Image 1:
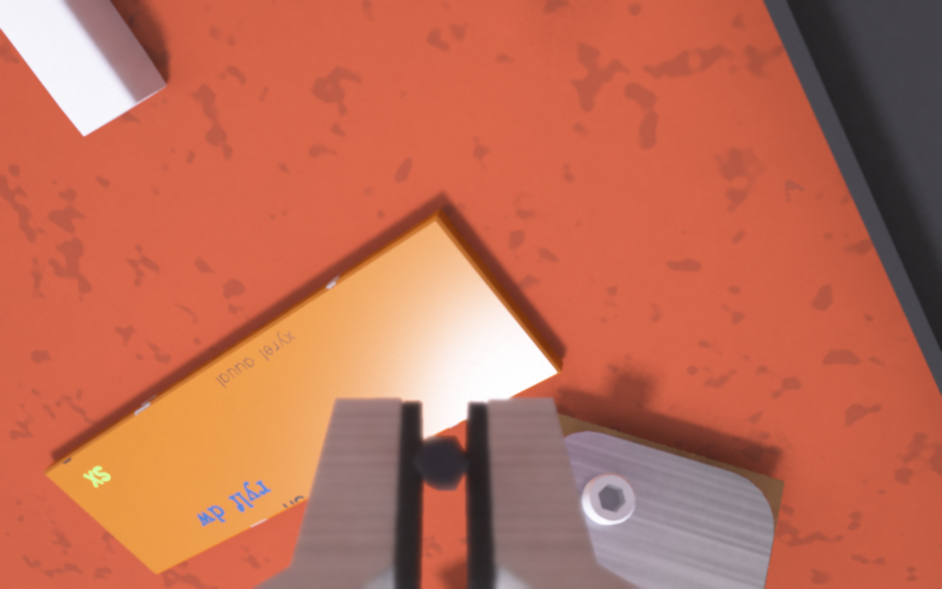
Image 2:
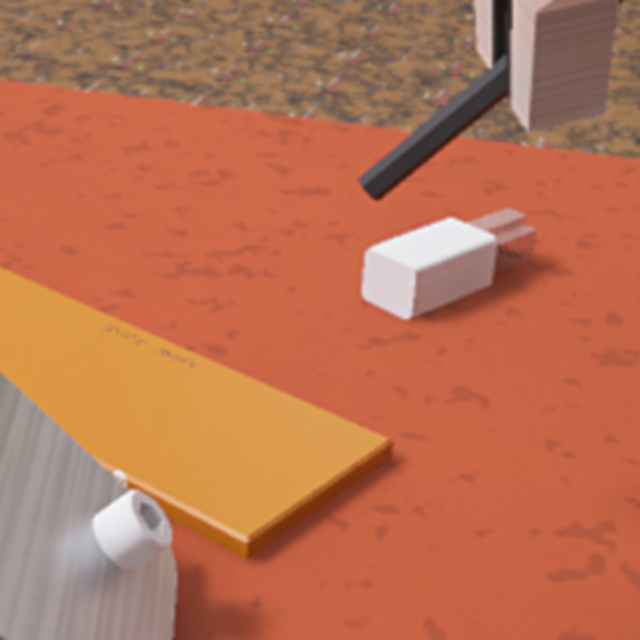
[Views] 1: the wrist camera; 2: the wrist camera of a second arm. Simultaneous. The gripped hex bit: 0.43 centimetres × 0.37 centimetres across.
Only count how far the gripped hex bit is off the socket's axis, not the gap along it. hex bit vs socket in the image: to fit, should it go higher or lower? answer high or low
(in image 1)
low
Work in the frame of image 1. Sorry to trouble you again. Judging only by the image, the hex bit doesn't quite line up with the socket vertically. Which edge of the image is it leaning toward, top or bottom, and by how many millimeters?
Top, 0.6 mm
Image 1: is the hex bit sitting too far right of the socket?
no
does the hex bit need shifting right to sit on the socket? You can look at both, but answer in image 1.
yes
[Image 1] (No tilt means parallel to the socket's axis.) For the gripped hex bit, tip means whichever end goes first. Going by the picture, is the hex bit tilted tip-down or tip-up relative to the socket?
tip-up
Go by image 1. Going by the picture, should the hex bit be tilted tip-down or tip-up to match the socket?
tip-down
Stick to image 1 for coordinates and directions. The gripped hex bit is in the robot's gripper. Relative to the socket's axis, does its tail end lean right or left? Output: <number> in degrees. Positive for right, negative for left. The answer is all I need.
0
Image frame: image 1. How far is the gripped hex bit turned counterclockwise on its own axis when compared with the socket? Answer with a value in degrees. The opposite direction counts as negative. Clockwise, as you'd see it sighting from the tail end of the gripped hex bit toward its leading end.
17
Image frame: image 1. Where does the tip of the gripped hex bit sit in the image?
[446, 475]
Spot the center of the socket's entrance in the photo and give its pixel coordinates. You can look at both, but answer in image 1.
[611, 498]
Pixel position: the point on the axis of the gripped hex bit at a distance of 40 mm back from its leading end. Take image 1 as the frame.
[442, 463]
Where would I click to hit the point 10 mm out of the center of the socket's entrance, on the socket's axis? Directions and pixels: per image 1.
[622, 495]
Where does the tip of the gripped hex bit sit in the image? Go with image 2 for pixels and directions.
[367, 190]
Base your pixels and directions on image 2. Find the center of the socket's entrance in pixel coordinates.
[151, 517]
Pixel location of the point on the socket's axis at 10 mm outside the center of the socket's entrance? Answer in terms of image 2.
[209, 477]
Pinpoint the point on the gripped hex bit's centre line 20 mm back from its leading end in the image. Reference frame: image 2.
[485, 92]
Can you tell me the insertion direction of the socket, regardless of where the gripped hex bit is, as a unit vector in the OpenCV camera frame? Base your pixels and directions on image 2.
[-0.77, 0.54, 0.34]
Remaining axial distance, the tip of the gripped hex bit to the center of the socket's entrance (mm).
44.1 mm
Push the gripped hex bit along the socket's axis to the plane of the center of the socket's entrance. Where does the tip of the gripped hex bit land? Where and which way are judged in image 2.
[128, 371]
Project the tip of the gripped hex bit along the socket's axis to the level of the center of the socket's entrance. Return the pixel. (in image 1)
[447, 494]
